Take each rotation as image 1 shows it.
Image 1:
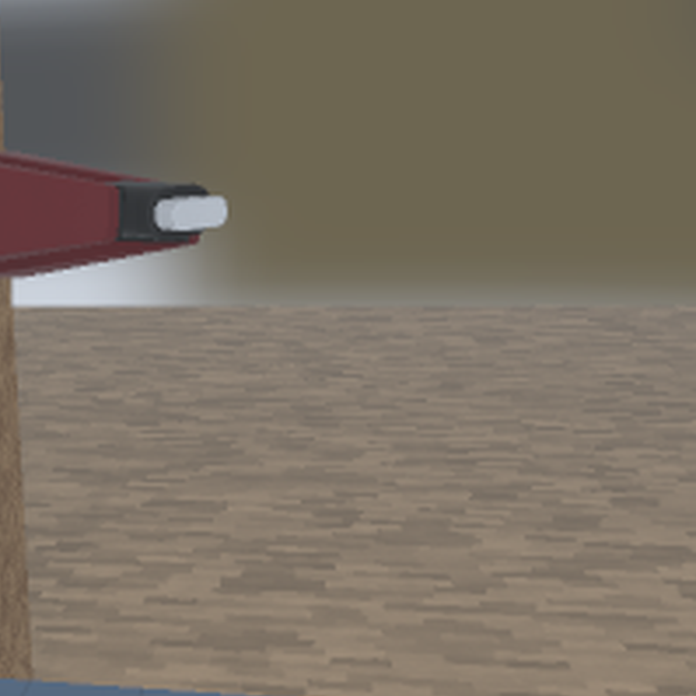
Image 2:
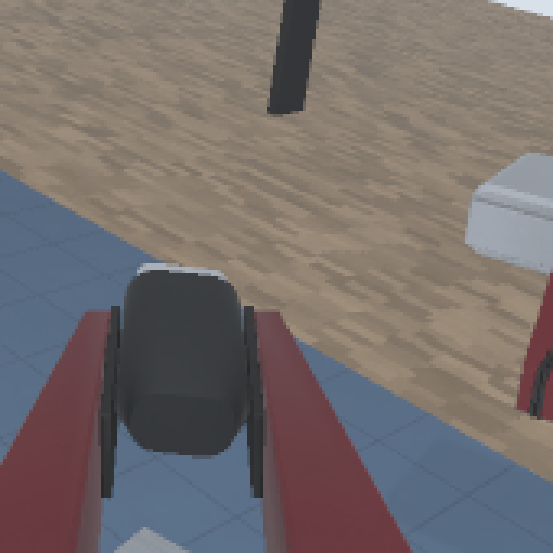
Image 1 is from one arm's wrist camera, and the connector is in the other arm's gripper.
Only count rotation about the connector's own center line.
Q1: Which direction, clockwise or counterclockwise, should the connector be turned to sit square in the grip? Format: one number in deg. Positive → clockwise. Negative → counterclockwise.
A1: +7
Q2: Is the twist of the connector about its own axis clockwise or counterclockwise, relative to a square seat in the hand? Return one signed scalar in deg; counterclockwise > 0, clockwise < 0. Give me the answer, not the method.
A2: +7
